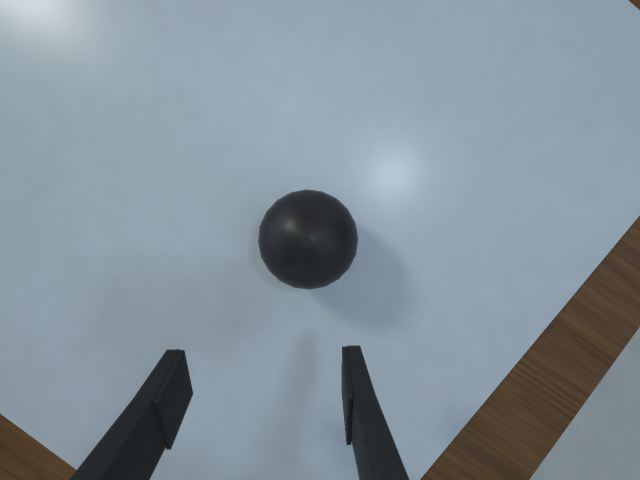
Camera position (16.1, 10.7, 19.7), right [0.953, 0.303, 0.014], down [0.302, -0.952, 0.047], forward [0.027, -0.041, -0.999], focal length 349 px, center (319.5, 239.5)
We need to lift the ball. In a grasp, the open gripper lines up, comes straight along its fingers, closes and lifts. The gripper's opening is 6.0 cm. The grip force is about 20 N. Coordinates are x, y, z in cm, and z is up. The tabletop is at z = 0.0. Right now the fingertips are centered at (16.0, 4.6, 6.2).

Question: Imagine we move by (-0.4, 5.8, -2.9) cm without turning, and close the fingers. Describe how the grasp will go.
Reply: It's held firmly, and lifts cleanly.

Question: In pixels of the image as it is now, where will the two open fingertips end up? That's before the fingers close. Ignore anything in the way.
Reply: (239, 227) and (366, 225)

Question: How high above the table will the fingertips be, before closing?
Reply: 3.2 cm
